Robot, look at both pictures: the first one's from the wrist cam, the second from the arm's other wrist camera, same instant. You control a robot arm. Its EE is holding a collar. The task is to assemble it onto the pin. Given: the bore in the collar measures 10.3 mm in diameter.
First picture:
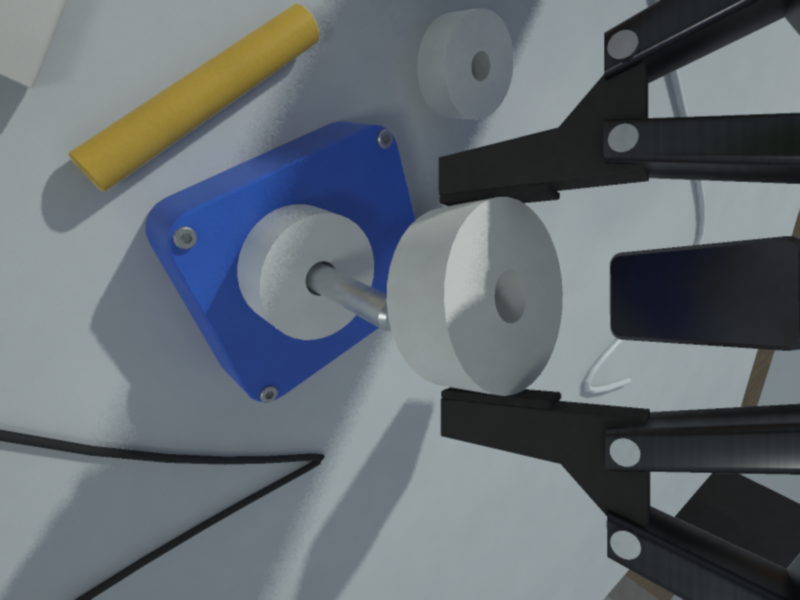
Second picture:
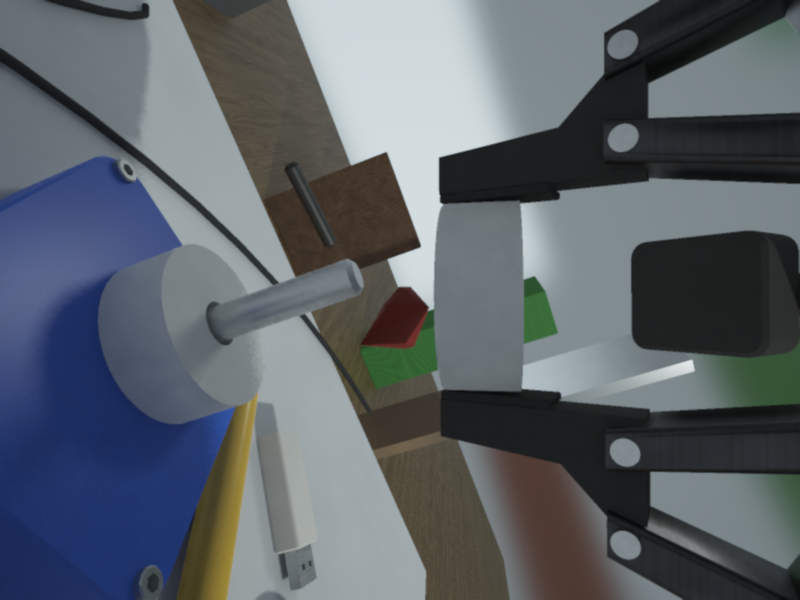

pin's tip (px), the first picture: x=394, y=317
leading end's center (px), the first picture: x=452, y=296
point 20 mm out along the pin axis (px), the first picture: x=454, y=348
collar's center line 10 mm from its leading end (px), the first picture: x=490, y=296
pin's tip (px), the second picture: x=358, y=275
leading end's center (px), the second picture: x=445, y=296
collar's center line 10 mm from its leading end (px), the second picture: x=494, y=296
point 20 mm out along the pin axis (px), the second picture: x=447, y=243
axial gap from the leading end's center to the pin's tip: 16.1 mm
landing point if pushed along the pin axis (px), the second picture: x=372, y=320
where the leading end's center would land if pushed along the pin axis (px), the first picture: x=404, y=276
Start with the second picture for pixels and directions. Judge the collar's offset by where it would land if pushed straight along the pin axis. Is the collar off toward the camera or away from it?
toward
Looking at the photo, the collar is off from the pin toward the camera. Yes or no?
Yes
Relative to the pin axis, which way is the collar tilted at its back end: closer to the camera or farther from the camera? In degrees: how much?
closer, 2°
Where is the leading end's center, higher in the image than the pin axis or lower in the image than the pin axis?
lower
